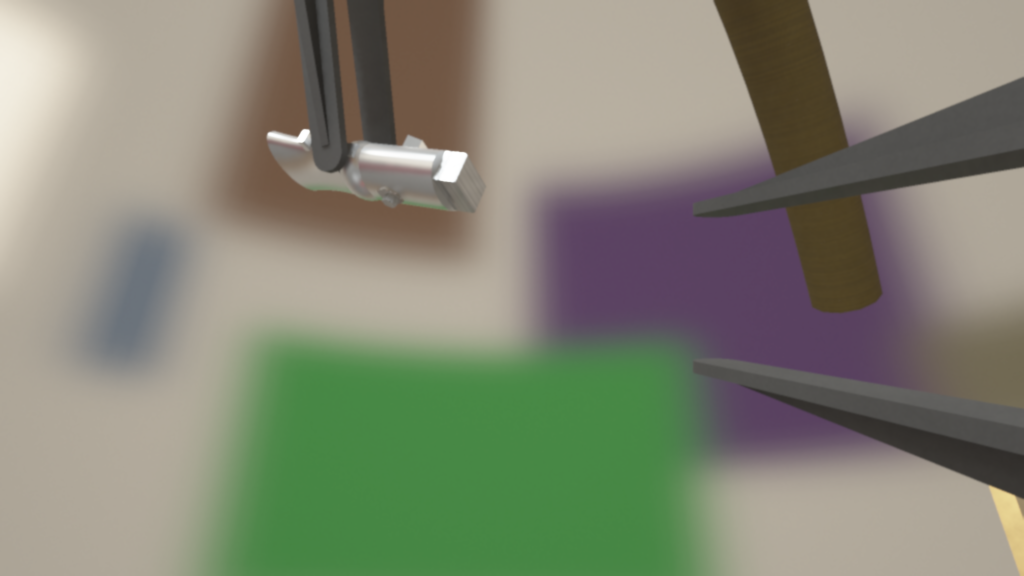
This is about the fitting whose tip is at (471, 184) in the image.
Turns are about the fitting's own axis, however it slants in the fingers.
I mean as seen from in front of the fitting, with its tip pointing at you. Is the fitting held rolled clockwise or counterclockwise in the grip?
Clockwise
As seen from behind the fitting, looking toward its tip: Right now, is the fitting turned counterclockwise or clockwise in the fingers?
Counterclockwise
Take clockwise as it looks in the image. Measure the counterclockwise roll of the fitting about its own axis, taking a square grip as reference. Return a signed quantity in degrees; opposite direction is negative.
-27
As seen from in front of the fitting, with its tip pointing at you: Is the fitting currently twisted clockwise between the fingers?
Yes
